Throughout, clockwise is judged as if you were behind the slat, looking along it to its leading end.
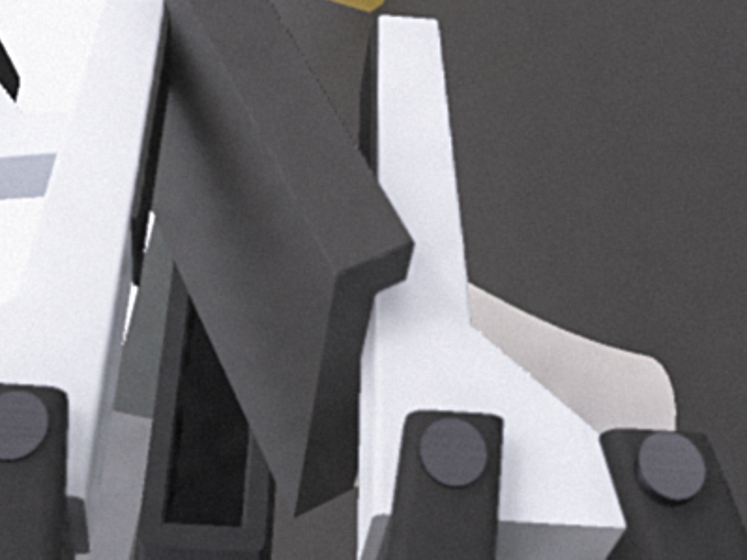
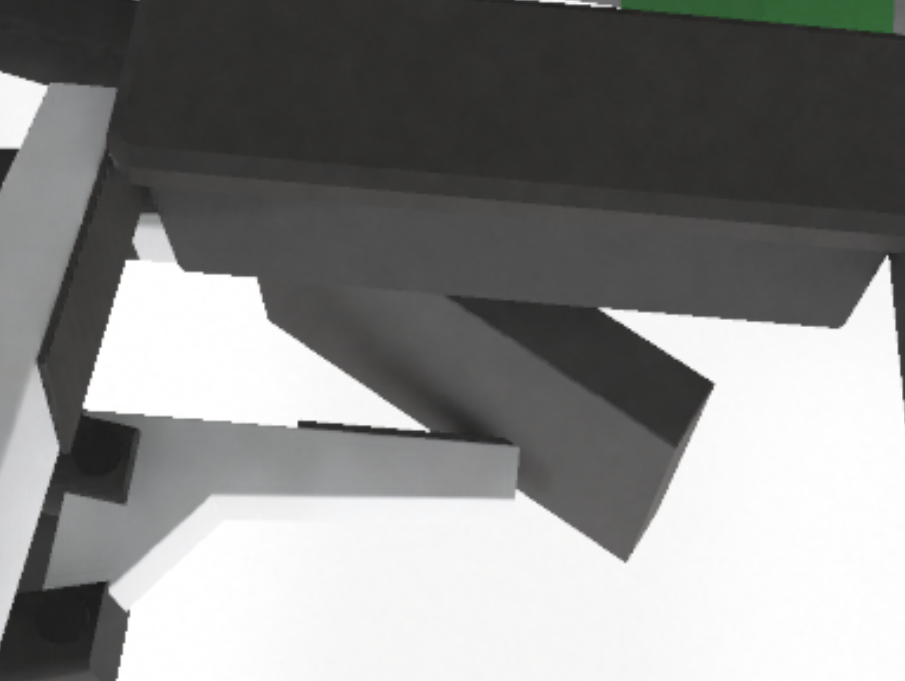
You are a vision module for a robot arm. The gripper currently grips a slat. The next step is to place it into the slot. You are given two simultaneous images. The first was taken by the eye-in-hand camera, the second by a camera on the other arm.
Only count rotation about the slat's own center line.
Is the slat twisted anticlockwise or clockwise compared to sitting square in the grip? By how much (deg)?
anticlockwise, 29°
